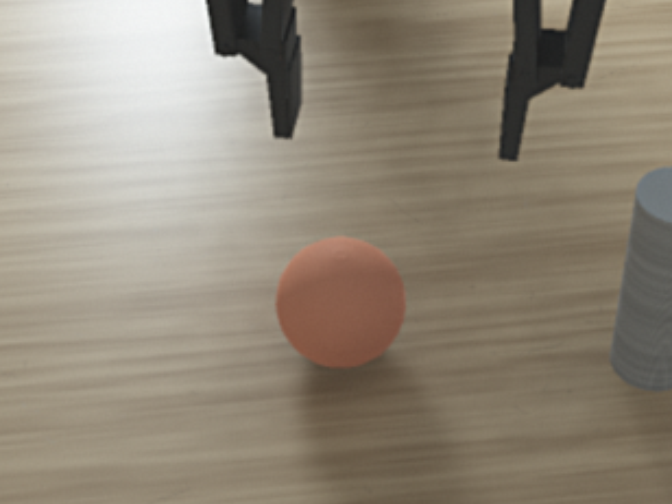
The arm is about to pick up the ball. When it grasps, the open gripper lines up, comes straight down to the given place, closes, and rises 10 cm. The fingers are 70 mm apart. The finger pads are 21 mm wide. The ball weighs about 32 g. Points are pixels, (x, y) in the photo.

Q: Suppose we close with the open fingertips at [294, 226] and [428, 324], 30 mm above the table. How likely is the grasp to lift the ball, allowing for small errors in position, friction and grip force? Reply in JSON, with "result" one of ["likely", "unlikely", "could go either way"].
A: {"result": "could go either way"}
